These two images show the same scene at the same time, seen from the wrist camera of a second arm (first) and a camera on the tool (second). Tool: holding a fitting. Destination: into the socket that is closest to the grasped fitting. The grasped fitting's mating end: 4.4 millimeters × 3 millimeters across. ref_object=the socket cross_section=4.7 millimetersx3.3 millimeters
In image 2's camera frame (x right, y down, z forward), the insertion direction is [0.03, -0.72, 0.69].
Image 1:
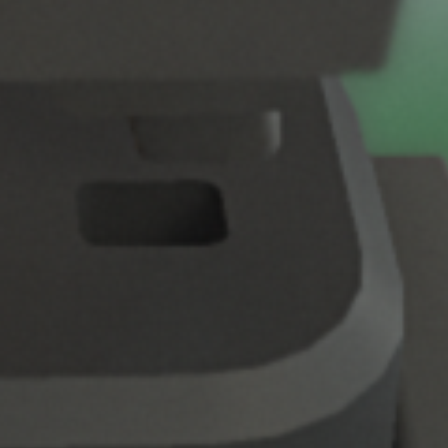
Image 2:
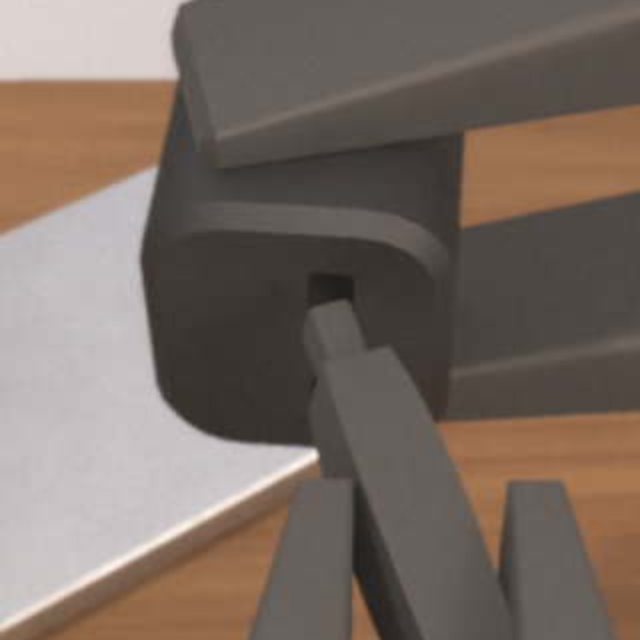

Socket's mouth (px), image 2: (330, 294)
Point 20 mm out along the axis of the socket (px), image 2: (301, 535)
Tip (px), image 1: (209, 119)

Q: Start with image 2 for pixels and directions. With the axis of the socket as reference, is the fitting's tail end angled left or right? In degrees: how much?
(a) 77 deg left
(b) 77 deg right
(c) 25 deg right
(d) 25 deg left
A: c

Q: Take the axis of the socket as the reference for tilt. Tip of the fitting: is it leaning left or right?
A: Left.

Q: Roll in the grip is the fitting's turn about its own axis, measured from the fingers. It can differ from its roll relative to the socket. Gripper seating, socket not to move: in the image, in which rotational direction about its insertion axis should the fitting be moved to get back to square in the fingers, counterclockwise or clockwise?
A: Counterclockwise

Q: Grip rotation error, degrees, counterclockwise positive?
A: -10°

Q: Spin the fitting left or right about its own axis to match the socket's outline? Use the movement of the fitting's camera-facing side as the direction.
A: Left

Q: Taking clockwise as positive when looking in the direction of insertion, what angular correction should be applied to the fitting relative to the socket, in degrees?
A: -8°

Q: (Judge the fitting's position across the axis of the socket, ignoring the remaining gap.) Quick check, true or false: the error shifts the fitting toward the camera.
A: True

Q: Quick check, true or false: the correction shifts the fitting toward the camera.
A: False

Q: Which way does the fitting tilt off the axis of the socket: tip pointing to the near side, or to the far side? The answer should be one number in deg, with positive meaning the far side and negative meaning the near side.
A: -11

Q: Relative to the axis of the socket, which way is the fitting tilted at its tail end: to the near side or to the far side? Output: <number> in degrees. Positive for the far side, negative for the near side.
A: 11
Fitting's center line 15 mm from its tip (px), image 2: (399, 511)
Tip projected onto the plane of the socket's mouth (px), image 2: (329, 279)

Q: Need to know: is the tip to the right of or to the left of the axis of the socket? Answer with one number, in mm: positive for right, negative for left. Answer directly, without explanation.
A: -0.2
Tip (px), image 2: (325, 317)
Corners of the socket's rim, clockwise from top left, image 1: (73, 181), (219, 179), (231, 245), (81, 247)
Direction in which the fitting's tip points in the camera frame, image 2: [-0.37, -0.81, 0.45]
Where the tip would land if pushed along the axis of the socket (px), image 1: (203, 210)
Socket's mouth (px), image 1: (151, 213)
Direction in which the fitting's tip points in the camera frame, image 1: [0.18, 0.59, 0.79]
